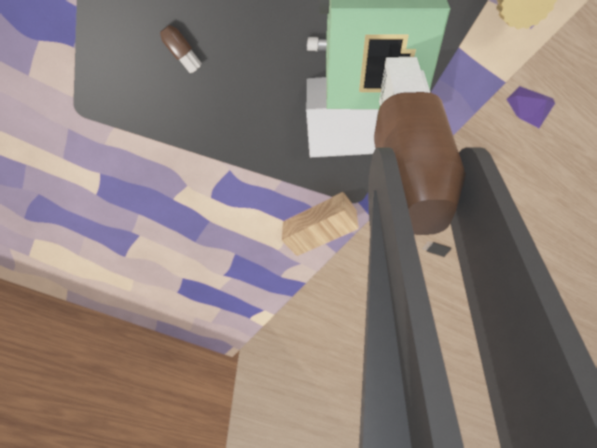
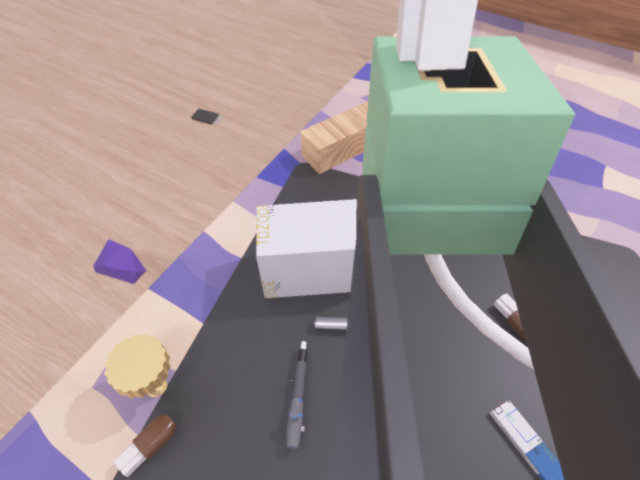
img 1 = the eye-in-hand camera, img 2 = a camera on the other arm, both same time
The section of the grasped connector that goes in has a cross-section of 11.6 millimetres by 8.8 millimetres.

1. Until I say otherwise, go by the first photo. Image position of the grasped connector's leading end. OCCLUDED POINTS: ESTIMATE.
(396, 79)
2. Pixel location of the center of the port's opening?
(382, 64)
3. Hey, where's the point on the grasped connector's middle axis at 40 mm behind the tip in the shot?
(428, 216)
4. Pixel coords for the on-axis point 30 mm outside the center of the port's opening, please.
(396, 153)
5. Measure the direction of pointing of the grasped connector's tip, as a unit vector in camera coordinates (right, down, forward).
[0.01, -0.79, 0.62]
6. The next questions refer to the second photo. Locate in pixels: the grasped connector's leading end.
(433, 54)
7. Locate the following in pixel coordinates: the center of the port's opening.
(462, 68)
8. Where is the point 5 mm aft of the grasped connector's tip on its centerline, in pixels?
(438, 20)
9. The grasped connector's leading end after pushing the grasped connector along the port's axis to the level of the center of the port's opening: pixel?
(433, 58)
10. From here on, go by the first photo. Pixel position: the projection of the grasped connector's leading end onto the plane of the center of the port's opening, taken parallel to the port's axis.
(396, 78)
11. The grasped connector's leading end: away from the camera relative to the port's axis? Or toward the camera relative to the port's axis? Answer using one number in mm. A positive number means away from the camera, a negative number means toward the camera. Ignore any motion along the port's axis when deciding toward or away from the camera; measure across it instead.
4.3
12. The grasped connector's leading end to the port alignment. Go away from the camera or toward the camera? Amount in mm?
toward, 4.3 mm
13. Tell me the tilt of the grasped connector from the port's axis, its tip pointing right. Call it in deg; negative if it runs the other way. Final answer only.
-1.2
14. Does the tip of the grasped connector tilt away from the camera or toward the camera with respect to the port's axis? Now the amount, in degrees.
toward, 2.6 deg
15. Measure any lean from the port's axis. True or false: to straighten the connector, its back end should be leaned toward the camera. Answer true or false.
true
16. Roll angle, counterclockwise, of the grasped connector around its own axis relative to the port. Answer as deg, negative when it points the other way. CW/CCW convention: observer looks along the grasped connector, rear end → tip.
-0.1
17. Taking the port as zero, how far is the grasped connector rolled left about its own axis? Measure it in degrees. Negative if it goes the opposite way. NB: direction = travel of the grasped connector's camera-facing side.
-0.1
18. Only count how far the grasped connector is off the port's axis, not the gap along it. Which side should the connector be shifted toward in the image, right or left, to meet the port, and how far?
Left, 2.6 mm
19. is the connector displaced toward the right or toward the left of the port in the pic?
toward the right
